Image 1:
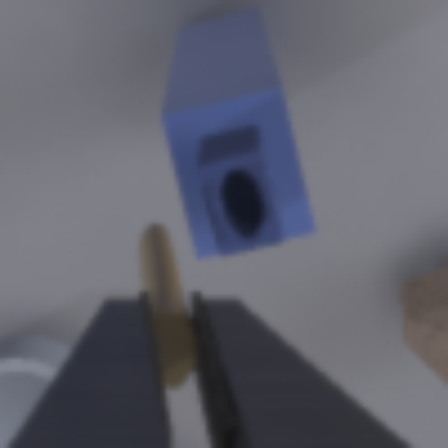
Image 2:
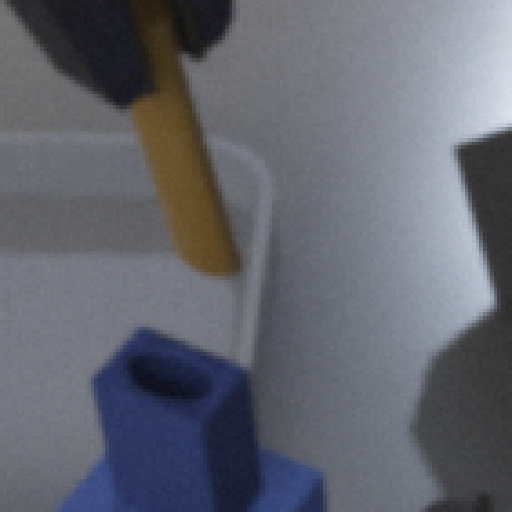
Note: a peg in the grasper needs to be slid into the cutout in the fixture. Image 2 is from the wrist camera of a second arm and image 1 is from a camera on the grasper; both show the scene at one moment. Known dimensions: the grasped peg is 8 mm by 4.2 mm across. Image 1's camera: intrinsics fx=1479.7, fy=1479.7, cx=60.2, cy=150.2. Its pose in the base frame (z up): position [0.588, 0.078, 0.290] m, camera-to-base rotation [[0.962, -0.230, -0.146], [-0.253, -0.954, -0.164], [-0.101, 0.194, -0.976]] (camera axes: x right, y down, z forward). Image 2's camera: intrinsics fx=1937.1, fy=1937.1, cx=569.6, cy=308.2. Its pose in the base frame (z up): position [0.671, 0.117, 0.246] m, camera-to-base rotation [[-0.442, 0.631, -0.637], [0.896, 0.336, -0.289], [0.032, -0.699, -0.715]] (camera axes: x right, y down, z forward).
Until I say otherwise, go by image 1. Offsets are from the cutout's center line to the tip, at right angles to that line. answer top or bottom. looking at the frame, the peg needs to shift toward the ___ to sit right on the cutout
top
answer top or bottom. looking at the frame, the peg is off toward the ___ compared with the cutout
bottom
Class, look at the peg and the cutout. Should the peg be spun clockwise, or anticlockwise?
anticlockwise
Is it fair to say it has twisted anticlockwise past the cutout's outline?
No
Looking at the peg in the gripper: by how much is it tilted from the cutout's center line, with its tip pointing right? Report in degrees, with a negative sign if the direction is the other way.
-6
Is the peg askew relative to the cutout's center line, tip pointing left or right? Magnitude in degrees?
Left, 6 degrees
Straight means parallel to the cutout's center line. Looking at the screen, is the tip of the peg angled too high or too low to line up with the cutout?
Too high
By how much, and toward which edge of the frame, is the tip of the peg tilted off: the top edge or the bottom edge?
4° toward the top edge
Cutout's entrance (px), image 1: x=241, y=204
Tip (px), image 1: x=155, y=255
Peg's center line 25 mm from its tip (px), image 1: x=170, y=335
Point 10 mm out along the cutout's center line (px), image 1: x=242, y=224
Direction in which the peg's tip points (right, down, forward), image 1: [0.00, -0.26, 0.97]
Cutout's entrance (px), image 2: x=169, y=373
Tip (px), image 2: x=208, y=254
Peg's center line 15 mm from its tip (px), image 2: x=169, y=132
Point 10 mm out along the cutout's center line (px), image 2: x=155, y=293
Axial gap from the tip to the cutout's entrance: 4.0 mm
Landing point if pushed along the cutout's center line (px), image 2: x=212, y=285
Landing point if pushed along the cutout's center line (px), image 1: x=156, y=246
